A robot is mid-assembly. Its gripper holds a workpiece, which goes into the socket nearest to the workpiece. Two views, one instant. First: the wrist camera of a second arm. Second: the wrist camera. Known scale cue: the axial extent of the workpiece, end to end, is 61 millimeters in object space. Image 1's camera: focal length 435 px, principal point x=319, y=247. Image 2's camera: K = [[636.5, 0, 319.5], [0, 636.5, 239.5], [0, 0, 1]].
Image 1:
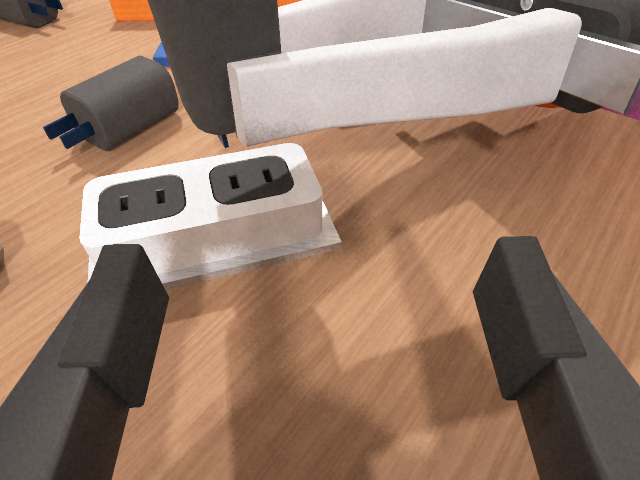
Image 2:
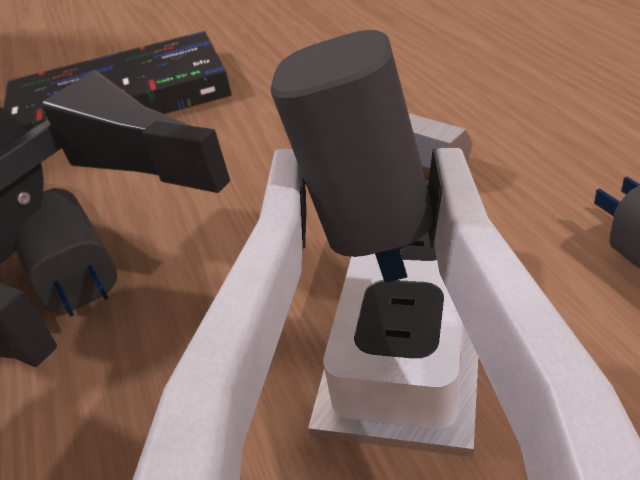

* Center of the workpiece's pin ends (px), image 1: x=240, y=135
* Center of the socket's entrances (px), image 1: x=251, y=178
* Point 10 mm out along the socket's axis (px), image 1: x=247, y=156
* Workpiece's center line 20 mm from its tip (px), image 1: x=230, y=87
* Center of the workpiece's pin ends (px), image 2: x=394, y=264
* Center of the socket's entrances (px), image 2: x=399, y=316
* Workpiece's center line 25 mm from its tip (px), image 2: x=370, y=190
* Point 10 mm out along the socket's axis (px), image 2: x=398, y=292
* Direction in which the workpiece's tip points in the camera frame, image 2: [0.31, 0.78, 0.54]
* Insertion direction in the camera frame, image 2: [0.13, 0.76, 0.64]
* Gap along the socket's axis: 19.6 mm
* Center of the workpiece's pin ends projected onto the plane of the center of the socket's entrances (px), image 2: x=398, y=313
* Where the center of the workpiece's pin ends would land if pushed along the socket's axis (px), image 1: x=248, y=180
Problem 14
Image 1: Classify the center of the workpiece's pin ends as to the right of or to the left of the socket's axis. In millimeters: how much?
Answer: 1.2 mm left
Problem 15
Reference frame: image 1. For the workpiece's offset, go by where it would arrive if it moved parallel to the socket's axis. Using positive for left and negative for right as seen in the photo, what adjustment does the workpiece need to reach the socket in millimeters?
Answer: -1.2 mm
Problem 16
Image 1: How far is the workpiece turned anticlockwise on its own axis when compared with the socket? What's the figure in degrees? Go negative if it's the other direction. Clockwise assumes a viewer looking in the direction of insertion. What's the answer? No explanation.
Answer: +12
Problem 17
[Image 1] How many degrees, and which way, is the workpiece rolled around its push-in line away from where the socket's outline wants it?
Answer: 12° counterclockwise.
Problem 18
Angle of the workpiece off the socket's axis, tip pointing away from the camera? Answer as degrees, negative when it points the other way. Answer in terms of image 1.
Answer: +11
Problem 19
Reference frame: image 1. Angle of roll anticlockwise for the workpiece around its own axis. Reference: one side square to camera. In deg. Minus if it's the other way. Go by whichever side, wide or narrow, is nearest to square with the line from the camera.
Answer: +16
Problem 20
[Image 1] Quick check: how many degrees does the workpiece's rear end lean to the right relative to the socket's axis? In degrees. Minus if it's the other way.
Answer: -2
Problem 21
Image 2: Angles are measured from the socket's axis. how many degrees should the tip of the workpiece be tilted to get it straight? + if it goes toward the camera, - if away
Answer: -5°
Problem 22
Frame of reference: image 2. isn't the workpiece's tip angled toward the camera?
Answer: yes
